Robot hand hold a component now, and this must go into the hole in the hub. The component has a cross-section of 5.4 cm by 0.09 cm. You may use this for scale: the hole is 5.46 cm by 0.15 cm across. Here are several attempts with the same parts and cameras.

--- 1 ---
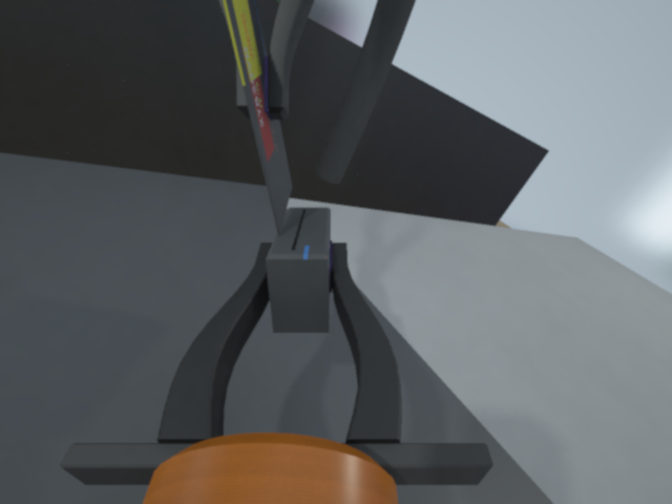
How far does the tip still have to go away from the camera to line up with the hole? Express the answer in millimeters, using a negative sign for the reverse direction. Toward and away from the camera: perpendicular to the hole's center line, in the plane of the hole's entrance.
-15.2
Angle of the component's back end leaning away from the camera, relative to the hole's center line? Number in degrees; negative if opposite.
-8
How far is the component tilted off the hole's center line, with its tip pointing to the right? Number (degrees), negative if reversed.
7
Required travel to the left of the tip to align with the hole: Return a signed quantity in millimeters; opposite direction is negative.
-6.0
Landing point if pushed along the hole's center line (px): [286, 216]

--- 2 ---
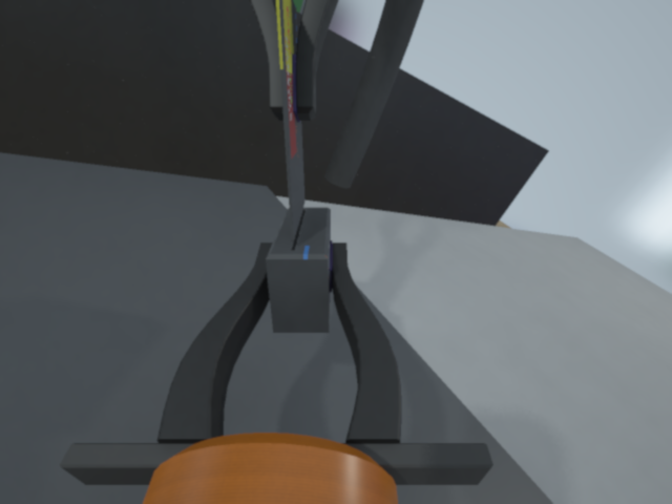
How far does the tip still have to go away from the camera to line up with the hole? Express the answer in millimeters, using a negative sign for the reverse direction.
0.0
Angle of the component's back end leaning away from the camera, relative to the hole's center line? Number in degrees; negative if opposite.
0
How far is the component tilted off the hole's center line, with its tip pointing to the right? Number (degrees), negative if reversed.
0
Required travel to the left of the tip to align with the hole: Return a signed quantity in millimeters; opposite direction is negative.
0.0
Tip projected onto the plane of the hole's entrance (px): [299, 226]

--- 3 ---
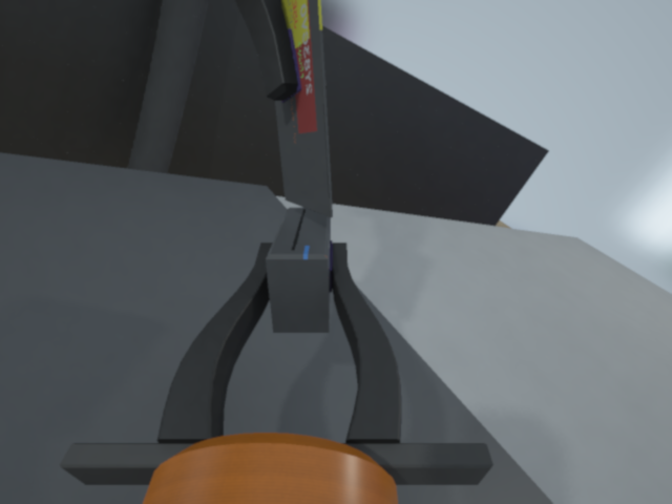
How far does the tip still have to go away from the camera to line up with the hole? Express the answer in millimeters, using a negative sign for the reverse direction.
7.8
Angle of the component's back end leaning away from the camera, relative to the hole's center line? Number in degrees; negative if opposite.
7
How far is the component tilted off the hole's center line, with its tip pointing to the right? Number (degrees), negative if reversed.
2
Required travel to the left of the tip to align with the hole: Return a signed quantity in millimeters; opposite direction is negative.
3.1
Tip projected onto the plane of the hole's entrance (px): [306, 232]

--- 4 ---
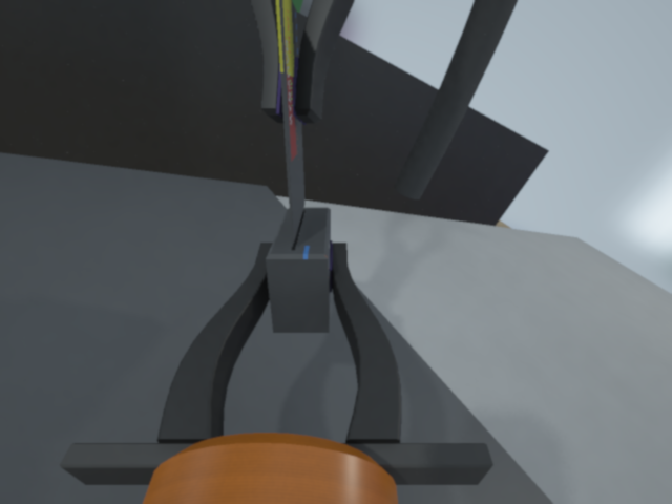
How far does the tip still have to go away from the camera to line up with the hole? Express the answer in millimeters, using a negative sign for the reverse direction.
-0.1
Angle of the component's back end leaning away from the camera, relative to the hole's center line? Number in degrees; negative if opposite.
0
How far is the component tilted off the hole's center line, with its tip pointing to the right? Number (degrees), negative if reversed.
0
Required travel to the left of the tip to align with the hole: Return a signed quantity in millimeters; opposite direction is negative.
0.0
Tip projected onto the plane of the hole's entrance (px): [299, 226]
